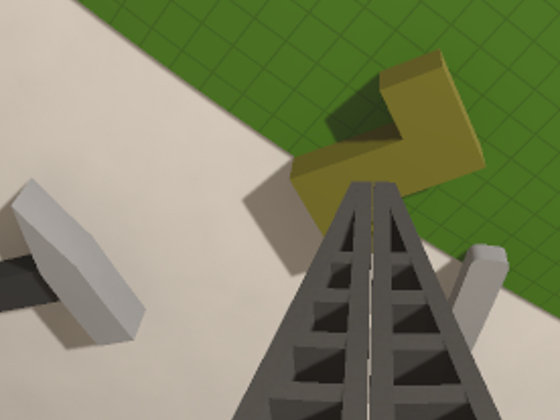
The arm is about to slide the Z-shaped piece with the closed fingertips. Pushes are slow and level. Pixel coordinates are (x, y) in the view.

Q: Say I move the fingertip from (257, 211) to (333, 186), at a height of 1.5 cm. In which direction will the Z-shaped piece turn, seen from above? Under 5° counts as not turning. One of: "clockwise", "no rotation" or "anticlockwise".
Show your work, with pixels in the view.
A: In the view, it goes mostly right.
The center of mass is at (387, 163). Projected to the push's height, it's at (387, 169).
The push's line passes through the center of mass.
Pushing right, through the center of mass, slides it with almost no turn.
Answer: no rotation
